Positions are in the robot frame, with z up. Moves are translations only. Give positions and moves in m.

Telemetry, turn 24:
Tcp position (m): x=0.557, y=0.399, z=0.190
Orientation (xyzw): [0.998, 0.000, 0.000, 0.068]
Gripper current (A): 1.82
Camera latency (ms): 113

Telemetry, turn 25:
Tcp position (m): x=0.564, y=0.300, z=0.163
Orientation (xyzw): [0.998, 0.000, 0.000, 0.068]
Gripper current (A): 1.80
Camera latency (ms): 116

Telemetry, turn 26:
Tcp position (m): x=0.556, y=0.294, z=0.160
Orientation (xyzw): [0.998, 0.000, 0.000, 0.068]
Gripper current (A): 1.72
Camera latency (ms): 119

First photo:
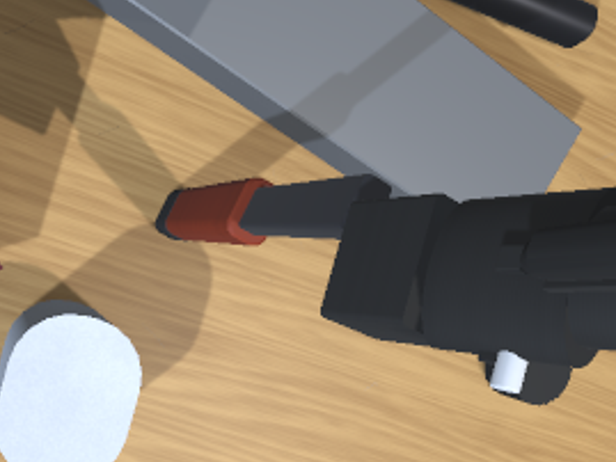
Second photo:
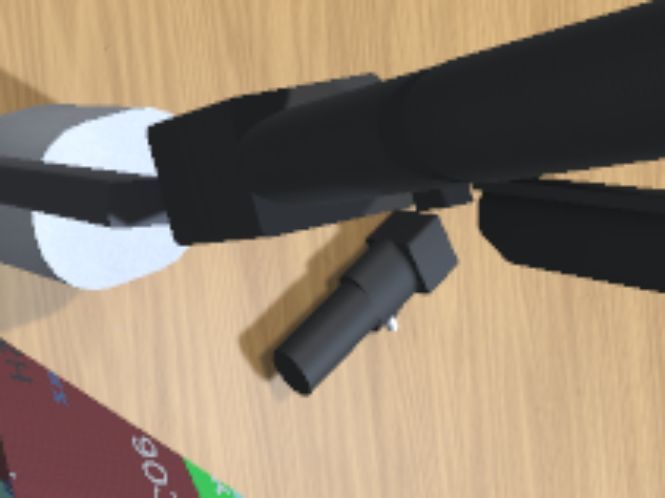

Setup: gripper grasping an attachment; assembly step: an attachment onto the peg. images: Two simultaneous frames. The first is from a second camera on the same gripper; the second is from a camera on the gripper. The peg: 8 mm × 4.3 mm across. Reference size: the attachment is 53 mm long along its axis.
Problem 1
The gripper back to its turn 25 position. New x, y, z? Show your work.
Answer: Now at x=0.556, y=0.294, z=0.160
Move by x=0.008, y=0.006, z=0.003
x: 0.556 + 0.008 = 0.564
y: 0.294 + 0.006 = 0.300
z: 0.160 + 0.003 = 0.163
Answer: x=0.564, y=0.300, z=0.163
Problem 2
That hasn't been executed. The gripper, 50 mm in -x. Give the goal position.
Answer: x=0.506, y=0.294, z=0.160
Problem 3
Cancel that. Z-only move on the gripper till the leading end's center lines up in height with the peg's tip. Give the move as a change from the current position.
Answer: x=0.000, y=0.000, z=-0.002
